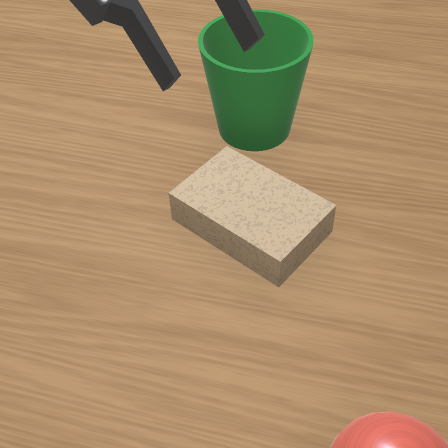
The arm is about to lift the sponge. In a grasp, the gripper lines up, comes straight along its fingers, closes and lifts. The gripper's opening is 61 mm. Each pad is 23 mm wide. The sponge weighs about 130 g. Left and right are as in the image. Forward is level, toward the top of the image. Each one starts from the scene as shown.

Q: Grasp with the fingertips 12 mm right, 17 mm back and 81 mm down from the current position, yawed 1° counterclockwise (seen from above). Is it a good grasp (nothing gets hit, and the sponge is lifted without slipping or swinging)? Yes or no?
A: No

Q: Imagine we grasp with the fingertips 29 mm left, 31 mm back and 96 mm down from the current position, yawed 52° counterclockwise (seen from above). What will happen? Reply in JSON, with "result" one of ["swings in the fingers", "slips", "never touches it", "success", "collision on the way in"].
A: {"result": "slips"}

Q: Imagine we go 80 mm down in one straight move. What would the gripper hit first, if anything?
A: The cup

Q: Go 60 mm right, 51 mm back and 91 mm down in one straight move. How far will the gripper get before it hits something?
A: About 61 mm
